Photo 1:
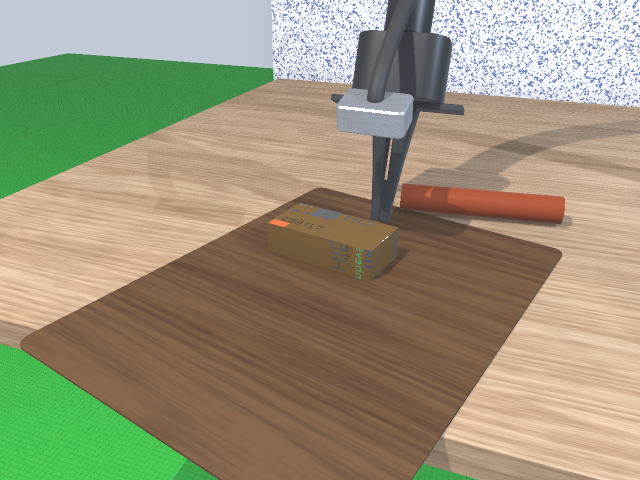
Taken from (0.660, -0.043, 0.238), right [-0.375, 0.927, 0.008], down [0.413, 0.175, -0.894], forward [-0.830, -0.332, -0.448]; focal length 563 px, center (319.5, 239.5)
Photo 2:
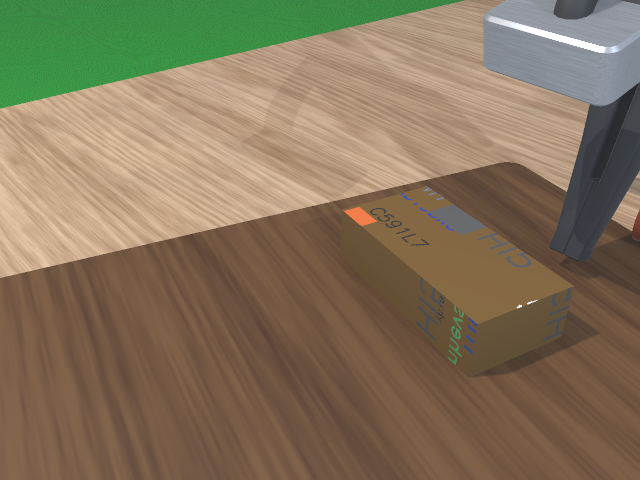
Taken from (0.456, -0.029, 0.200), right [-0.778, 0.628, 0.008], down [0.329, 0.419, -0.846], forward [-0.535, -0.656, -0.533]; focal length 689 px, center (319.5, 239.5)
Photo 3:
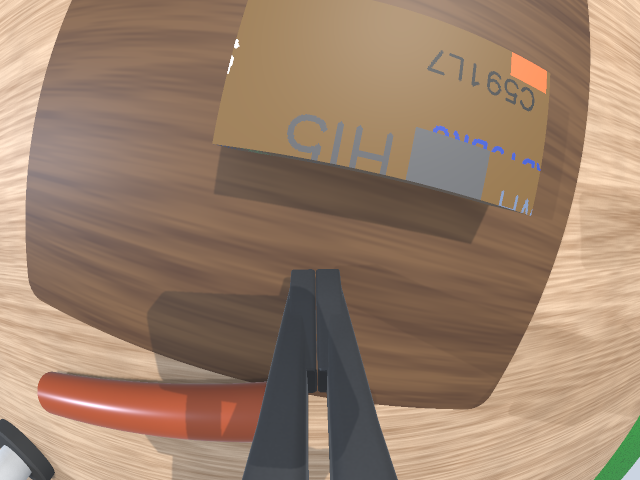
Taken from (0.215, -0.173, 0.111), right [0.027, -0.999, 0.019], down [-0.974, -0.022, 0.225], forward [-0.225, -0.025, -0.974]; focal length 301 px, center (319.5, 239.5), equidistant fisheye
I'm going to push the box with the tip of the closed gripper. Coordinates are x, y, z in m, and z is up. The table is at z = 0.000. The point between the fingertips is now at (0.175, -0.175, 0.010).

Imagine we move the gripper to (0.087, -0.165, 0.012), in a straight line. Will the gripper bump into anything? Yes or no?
Yes

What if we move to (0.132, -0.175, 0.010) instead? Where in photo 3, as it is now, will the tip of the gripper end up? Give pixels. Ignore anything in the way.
(313, 378)
